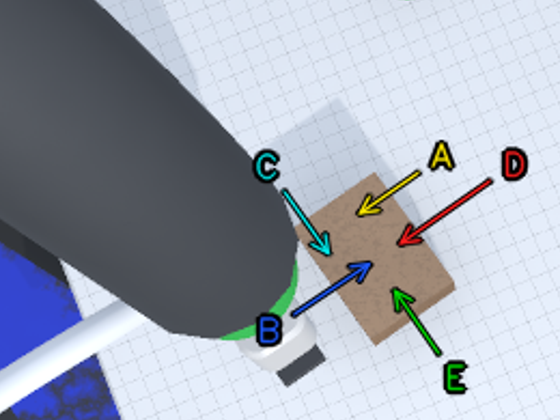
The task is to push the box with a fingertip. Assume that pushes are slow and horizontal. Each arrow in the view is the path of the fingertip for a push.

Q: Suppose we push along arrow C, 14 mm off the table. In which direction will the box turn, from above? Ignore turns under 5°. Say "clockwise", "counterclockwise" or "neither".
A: counterclockwise
